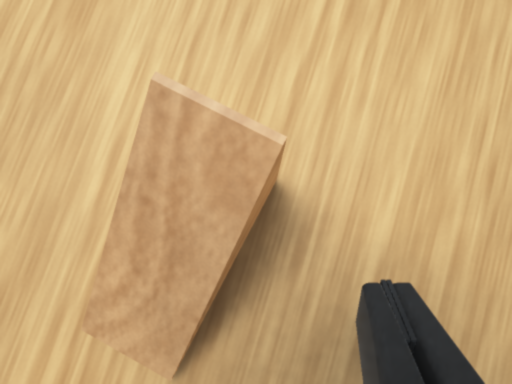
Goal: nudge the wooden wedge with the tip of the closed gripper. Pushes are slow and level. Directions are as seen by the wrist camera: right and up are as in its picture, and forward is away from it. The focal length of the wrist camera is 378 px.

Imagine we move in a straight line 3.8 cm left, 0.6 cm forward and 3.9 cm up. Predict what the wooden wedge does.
It slides, and turns counterclockwise by about 30° (seen from above).

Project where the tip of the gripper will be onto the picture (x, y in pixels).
[229, 144]

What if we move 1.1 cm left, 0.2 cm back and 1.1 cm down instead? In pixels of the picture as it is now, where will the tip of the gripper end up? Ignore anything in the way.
[337, 347]

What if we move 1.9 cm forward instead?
[359, 281]
